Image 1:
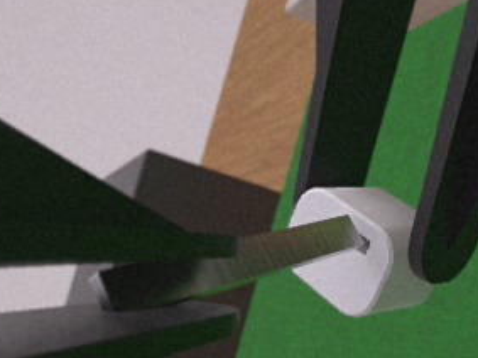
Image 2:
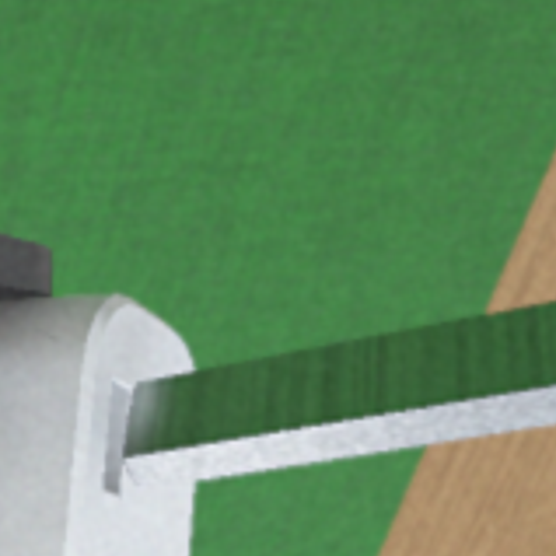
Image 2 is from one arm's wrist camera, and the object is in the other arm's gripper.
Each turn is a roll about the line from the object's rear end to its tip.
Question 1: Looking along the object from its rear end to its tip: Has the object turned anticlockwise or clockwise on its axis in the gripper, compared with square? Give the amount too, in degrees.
30° anticlockwise
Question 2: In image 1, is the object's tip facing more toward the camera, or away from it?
away
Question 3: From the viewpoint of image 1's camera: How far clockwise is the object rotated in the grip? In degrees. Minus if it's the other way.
-30
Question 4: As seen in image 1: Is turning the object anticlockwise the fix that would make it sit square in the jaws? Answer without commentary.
no
